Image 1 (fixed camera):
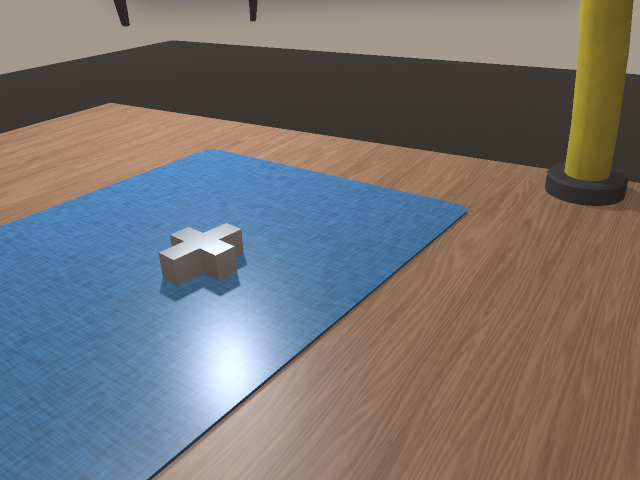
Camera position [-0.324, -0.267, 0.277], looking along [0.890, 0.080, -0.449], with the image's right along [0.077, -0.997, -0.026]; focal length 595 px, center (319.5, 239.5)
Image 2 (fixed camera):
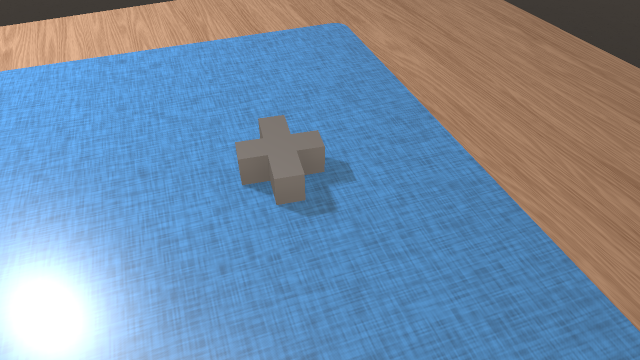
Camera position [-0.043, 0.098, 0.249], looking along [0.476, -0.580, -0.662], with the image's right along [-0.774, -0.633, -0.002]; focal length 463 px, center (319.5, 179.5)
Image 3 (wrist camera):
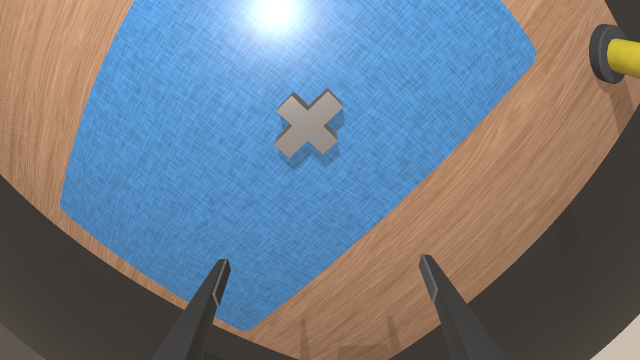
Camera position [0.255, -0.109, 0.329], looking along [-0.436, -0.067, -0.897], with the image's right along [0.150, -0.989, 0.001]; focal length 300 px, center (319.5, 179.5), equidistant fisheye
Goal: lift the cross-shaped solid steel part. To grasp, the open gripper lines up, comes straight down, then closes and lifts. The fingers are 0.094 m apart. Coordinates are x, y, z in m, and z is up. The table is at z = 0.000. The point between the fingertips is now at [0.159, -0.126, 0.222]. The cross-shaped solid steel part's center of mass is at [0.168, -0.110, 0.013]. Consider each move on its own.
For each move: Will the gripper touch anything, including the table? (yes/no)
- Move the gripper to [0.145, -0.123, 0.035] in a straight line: no
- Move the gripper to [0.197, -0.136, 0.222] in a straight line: no
